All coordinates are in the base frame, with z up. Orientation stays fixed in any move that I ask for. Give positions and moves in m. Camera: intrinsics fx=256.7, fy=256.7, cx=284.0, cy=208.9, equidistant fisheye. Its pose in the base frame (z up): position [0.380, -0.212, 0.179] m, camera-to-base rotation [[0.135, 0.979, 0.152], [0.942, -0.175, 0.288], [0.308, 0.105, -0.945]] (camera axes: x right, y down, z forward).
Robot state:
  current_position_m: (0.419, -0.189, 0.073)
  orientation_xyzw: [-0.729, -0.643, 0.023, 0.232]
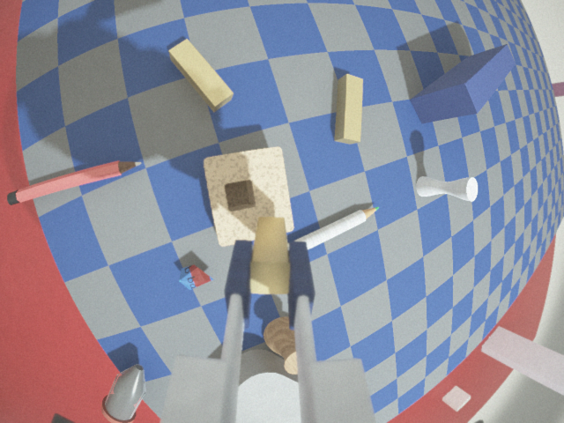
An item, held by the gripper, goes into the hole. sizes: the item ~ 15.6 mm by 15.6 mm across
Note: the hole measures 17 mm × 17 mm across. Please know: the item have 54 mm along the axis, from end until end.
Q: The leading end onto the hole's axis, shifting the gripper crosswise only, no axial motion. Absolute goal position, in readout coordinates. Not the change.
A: (0.397, -0.203, 0.073)
